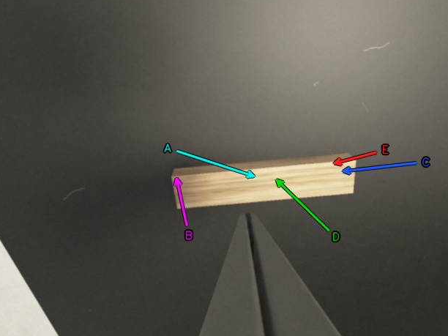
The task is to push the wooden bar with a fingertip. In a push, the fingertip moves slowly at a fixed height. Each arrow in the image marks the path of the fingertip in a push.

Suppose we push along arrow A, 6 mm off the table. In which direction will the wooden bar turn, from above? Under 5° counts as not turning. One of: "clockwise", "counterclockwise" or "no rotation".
counterclockwise
